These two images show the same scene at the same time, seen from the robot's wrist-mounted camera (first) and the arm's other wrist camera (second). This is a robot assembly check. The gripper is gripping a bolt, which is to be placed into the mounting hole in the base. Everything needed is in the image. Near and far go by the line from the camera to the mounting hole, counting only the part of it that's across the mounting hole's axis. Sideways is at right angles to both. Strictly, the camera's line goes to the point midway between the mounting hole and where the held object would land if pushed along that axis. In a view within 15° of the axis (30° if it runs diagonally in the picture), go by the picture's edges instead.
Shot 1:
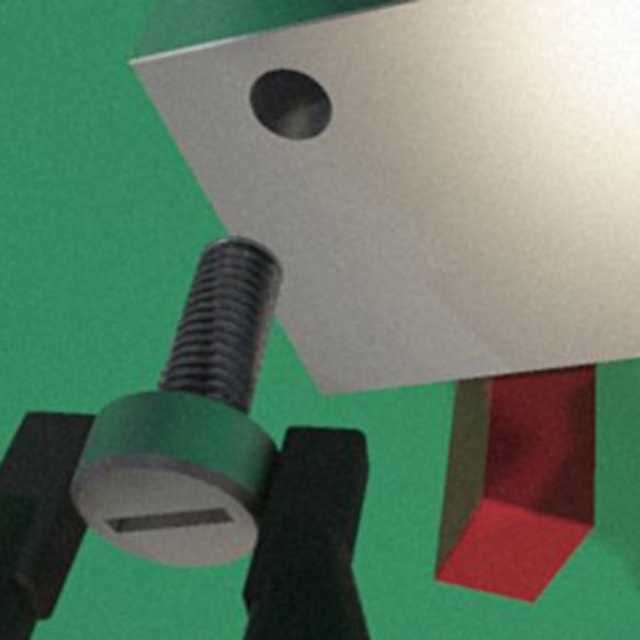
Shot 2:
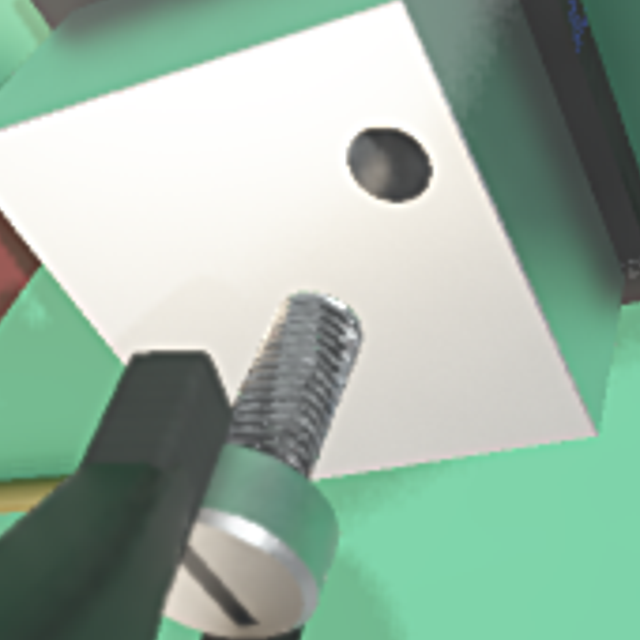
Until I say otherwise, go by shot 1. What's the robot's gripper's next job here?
It's lined up and straight, so slide it straight in.
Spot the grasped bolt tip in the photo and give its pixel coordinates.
[243, 266]
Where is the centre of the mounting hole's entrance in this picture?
[291, 105]
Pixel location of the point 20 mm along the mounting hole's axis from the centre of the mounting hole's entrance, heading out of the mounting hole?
[261, 202]
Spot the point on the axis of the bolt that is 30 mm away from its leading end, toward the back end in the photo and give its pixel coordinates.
[182, 474]
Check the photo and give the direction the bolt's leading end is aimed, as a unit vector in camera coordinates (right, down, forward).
[0.07, -0.79, 0.61]
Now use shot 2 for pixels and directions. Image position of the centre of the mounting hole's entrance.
[389, 165]
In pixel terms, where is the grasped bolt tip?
[320, 324]
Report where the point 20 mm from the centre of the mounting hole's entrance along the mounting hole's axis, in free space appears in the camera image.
[347, 260]
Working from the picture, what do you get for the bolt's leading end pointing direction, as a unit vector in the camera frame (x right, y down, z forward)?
[0.16, -0.74, 0.65]
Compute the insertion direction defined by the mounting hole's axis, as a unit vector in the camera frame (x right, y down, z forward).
[0.16, -0.74, 0.66]
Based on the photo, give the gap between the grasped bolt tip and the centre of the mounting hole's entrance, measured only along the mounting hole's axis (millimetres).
31.4 mm
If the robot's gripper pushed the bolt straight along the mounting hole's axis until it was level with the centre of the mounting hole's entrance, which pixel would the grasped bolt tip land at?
[389, 166]
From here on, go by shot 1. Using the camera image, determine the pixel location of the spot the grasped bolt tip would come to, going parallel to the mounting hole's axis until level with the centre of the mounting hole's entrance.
[292, 105]
